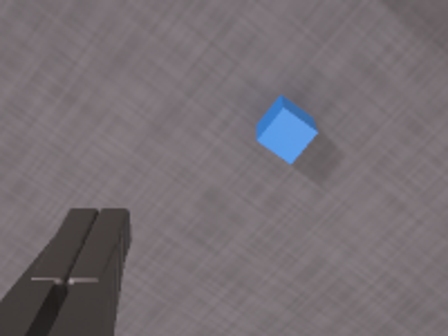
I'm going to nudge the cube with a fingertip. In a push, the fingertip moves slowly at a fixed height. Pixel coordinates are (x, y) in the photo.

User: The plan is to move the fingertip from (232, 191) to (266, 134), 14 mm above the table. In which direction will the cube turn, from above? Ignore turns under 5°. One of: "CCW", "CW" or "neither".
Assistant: CW
